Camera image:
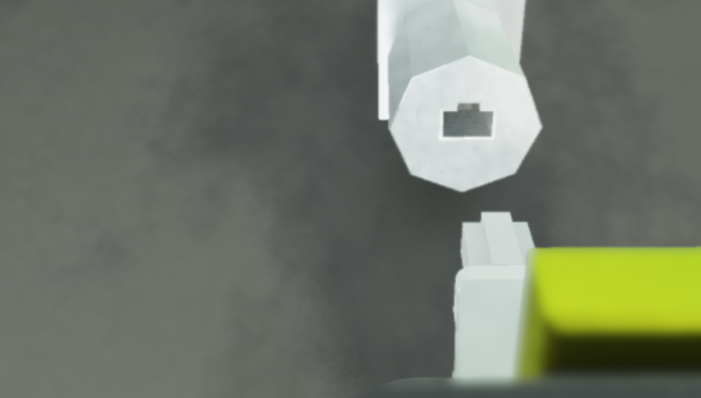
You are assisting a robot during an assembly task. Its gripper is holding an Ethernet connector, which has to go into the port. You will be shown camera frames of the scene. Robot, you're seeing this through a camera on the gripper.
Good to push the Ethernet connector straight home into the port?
Yes. It's lined up and straight, so slide it straight in.
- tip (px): (493, 236)
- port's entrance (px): (467, 124)
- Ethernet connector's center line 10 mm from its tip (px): (501, 272)
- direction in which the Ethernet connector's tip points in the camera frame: [-0.02, -0.48, 0.88]
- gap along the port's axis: 44.0 mm
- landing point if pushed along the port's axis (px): (467, 124)
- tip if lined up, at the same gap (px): (493, 236)
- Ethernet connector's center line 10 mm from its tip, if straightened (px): (501, 272)
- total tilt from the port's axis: 0°
